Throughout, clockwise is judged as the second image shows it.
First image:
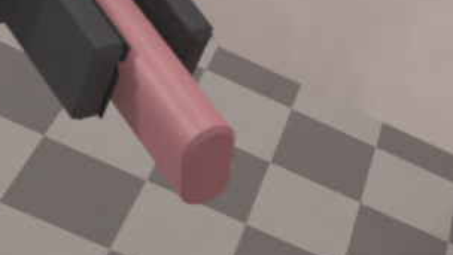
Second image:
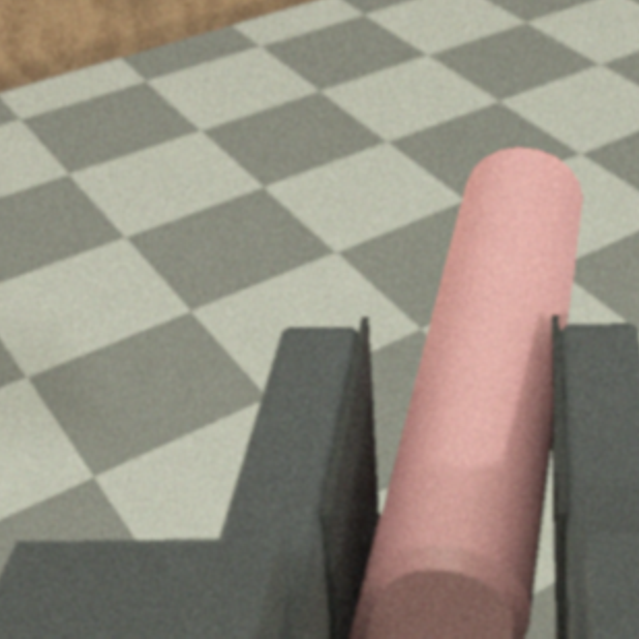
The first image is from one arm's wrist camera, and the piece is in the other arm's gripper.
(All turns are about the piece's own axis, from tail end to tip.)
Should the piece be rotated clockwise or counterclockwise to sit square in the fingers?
counterclockwise
